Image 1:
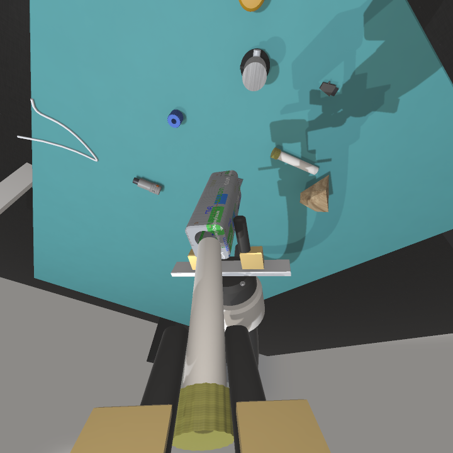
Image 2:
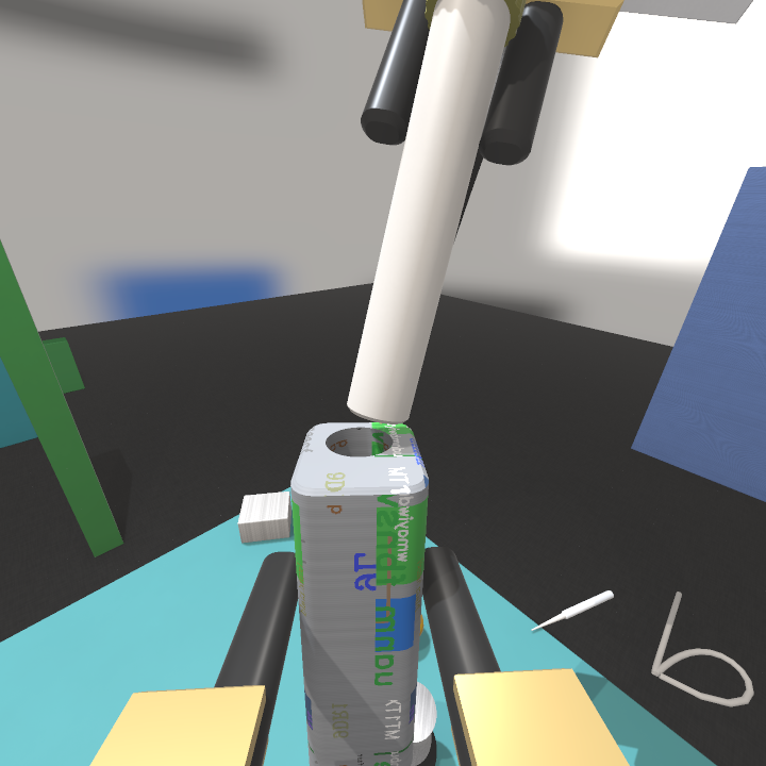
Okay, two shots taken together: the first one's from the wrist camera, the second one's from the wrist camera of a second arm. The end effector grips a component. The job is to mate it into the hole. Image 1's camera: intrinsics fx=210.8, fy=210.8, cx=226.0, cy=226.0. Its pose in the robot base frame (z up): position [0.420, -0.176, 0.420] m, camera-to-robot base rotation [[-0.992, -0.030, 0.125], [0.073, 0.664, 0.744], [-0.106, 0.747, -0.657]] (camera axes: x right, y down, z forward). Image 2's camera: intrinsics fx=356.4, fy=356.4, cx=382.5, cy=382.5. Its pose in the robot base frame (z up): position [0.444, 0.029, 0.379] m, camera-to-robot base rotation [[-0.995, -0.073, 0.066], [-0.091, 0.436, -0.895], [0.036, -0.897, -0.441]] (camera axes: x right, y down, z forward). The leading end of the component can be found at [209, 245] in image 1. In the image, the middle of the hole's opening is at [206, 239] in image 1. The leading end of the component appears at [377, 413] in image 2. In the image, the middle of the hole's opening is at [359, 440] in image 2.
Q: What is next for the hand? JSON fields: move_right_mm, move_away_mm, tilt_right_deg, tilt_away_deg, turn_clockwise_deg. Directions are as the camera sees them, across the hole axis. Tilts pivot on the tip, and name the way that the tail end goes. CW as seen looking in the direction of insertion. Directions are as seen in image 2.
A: {"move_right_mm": -4.7, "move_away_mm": -0.8, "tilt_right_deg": -13, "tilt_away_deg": -5, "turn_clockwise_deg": 0}
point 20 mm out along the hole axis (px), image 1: [199, 259]
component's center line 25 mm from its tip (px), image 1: [208, 269]
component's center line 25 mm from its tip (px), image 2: [399, 320]
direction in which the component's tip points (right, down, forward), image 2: [-0.23, 0.96, 0.18]
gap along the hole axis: 7 mm
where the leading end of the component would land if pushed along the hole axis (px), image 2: [376, 439]
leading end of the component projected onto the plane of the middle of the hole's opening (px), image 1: [211, 238]
